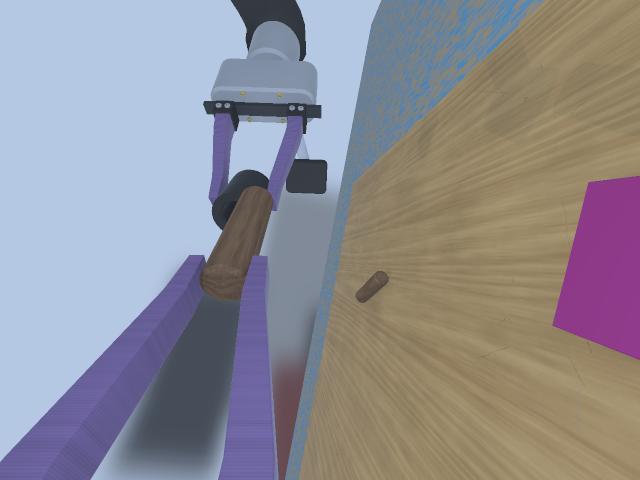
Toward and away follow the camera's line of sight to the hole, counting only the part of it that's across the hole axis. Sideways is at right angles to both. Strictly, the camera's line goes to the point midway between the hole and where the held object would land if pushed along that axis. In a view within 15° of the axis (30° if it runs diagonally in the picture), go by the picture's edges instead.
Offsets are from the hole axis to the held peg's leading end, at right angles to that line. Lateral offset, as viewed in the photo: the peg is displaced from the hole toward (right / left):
Right

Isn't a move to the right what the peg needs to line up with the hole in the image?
No

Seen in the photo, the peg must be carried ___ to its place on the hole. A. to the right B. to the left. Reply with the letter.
B

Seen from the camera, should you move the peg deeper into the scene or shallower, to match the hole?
Deeper

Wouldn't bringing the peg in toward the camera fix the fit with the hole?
No

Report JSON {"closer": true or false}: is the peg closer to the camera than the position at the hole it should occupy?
{"closer": true}

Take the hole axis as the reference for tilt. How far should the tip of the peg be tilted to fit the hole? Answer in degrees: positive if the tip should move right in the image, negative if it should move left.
+2.4°

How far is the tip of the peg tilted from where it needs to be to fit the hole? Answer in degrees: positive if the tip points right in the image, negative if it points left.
-2.4°

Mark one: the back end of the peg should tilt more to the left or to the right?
left
